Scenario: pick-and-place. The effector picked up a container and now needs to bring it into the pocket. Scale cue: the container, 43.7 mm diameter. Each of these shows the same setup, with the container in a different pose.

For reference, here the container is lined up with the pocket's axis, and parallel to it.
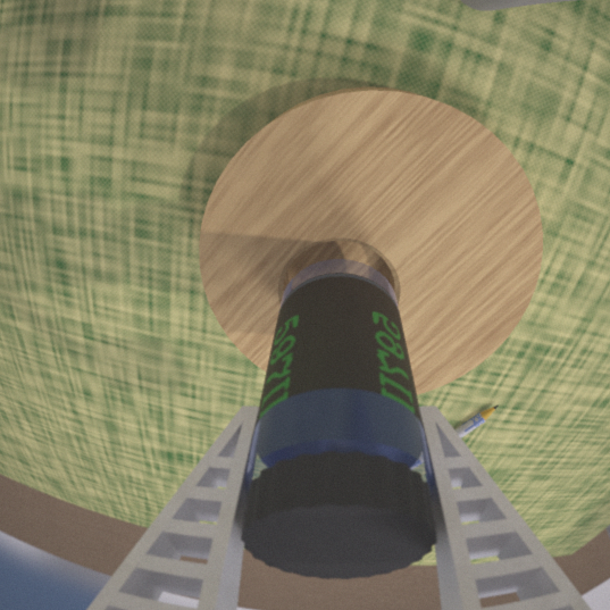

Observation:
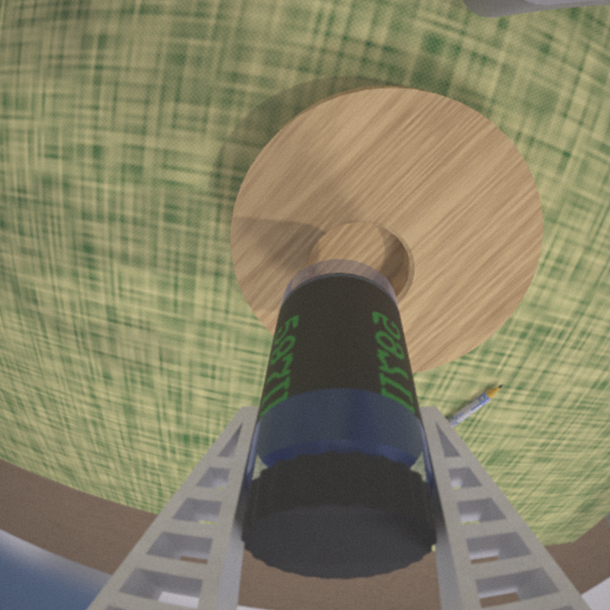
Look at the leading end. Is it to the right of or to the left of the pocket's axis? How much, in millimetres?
left, 8.7 mm
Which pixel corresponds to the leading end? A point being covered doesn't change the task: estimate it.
(339, 308)
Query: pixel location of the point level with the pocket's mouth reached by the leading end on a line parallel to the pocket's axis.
(339, 273)

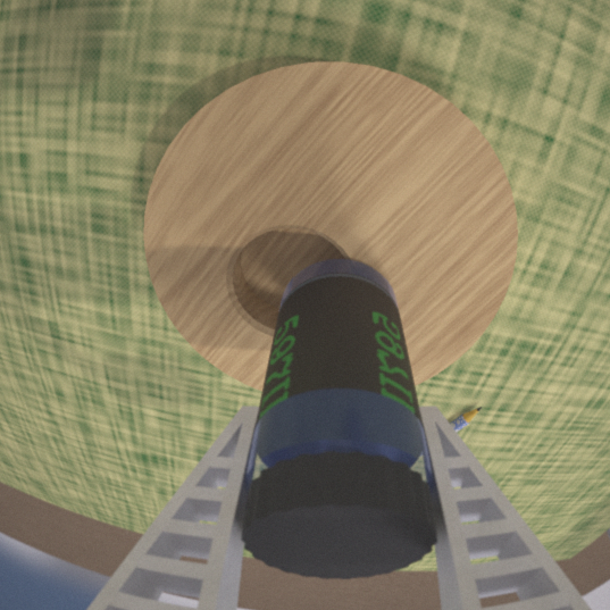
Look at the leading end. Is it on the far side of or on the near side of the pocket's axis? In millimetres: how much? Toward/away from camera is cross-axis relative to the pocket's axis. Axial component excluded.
far side, 7.2 mm
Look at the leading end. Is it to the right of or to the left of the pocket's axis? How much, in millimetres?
right, 18.5 mm
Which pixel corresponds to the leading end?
(339, 308)
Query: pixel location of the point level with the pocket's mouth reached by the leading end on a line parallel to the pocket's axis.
(339, 308)

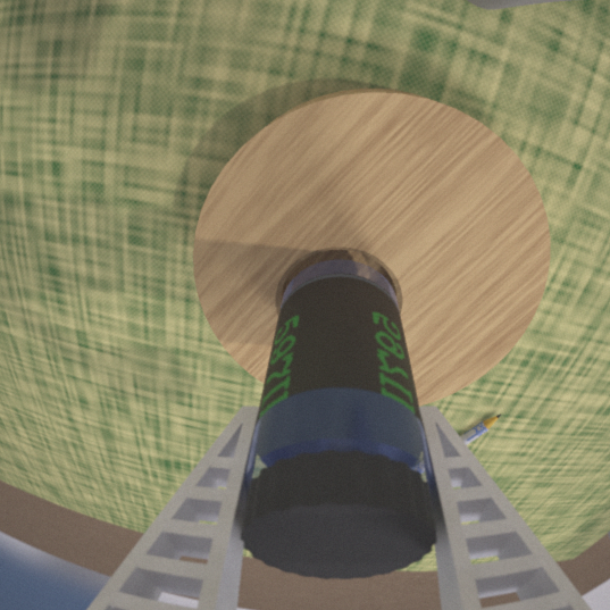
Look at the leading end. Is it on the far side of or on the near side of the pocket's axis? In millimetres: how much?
0.0 mm
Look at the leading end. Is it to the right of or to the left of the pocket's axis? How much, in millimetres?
right, 0.2 mm
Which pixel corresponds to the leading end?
(339, 309)
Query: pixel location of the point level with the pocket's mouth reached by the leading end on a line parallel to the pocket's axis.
(339, 305)

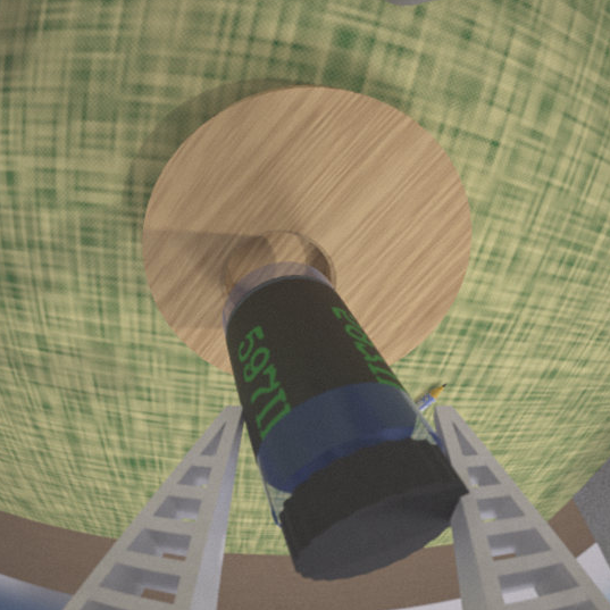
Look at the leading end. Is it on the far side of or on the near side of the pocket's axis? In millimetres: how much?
far side, 0.1 mm
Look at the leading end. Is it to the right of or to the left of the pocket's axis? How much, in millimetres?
0.0 mm
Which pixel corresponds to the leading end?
(279, 312)
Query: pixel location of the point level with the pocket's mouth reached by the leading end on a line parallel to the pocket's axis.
(278, 284)

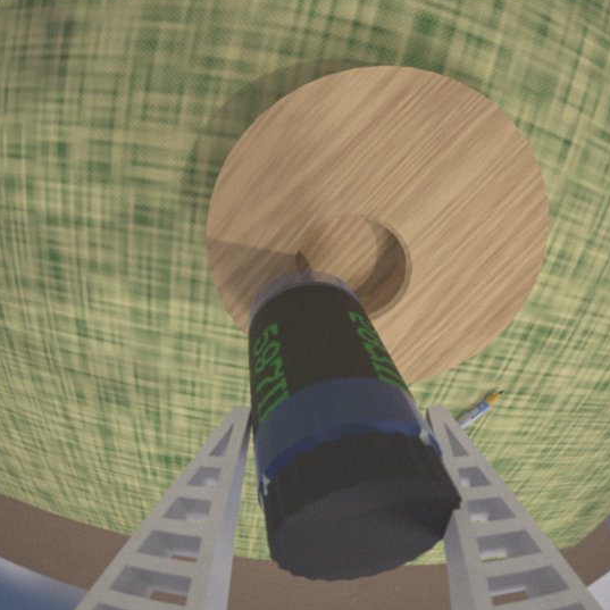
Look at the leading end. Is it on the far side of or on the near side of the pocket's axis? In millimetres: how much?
far side, 13.0 mm
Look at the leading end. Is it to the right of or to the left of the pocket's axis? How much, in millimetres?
left, 19.0 mm
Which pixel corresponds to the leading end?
(304, 321)
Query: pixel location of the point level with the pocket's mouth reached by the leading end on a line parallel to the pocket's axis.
(305, 304)

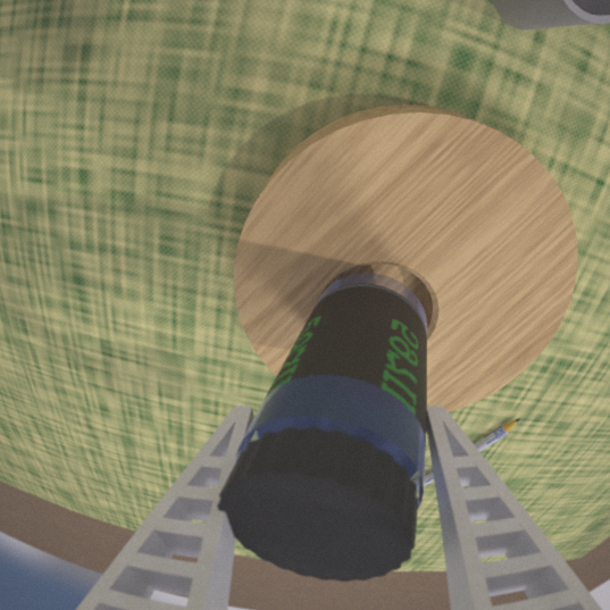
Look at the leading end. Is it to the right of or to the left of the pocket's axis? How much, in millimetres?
left, 3.3 mm
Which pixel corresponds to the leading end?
(370, 324)
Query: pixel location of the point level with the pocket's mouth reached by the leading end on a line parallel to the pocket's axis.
(369, 317)

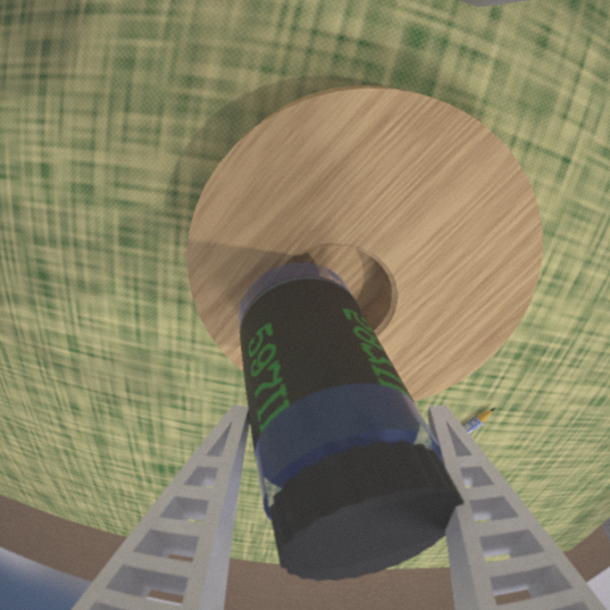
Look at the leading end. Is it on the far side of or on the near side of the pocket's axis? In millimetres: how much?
far side, 2.3 mm
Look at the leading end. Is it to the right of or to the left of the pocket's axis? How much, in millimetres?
left, 14.7 mm
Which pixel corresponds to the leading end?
(295, 312)
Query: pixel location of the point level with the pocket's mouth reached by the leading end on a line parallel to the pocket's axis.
(296, 306)
